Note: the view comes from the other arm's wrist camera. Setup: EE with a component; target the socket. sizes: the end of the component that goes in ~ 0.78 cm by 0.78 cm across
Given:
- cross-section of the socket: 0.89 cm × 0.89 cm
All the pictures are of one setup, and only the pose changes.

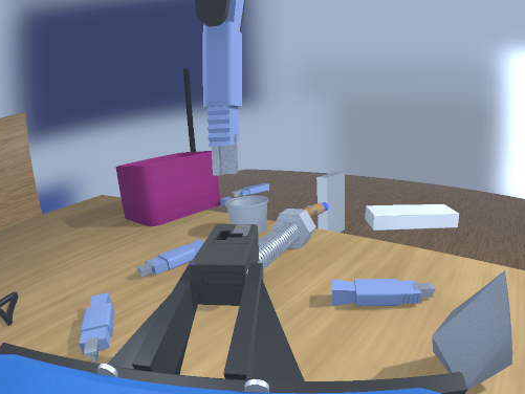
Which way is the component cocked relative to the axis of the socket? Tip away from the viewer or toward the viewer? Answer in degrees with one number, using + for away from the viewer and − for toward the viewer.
0
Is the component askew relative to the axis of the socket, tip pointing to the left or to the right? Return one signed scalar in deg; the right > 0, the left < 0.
0
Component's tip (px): (226, 173)
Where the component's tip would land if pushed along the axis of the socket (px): (230, 235)

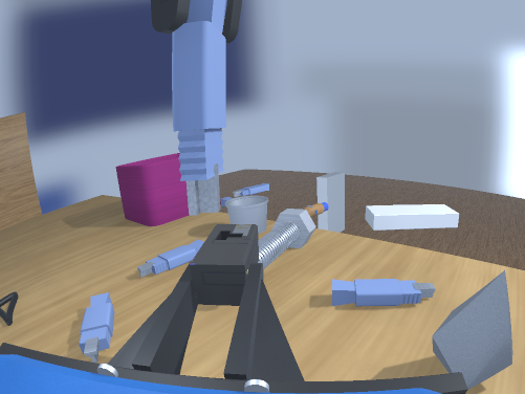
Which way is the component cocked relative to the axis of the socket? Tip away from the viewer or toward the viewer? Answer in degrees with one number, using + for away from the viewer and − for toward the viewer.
-2
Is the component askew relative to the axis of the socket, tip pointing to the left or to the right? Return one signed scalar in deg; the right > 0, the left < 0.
0
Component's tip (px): (206, 211)
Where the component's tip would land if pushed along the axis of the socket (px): (211, 264)

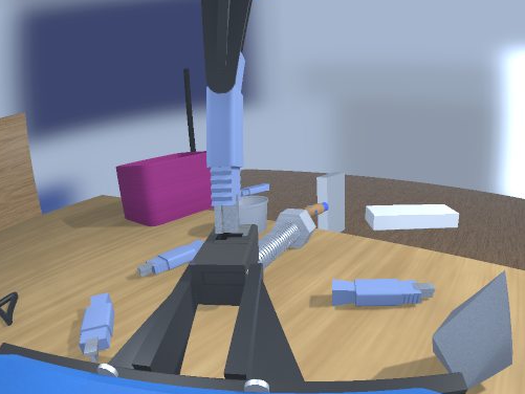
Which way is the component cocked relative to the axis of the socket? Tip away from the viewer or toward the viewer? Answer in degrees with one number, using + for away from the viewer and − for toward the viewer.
-10
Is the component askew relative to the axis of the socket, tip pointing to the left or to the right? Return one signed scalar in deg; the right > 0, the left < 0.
-1
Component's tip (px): (228, 231)
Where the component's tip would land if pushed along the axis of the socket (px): (228, 237)

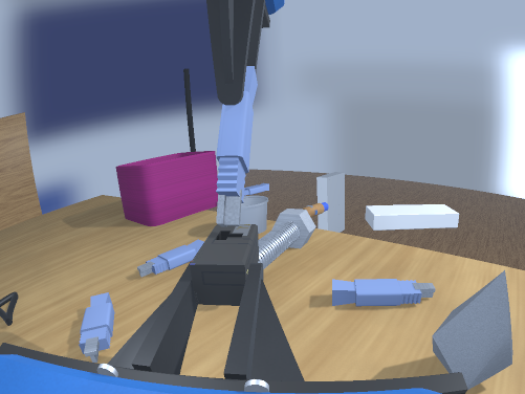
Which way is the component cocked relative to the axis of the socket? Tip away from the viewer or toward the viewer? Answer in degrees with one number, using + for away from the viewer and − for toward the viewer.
-28
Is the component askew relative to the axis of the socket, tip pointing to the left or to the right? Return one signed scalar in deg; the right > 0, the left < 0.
-7
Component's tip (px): (228, 225)
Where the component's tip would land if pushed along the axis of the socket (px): (229, 235)

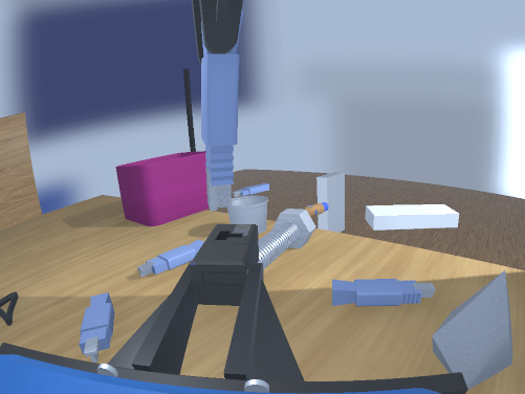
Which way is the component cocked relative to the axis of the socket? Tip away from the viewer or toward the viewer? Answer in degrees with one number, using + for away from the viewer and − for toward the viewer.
+6
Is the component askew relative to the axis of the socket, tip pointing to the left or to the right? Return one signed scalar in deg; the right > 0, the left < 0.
-2
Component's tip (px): (219, 206)
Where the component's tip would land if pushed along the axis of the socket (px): (222, 238)

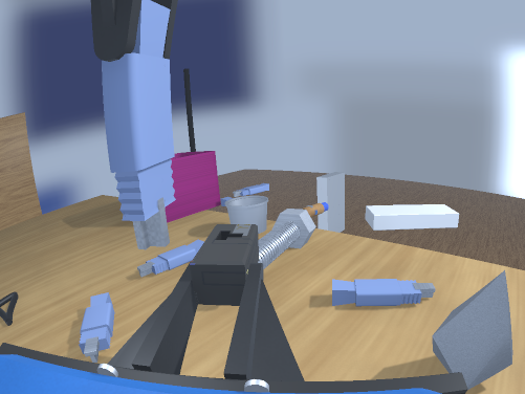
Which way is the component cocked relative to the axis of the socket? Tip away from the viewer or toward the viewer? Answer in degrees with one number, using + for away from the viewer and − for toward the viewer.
+2
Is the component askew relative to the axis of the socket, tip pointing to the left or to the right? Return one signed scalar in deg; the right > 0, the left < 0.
+1
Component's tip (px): (156, 244)
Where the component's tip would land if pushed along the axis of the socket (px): (161, 273)
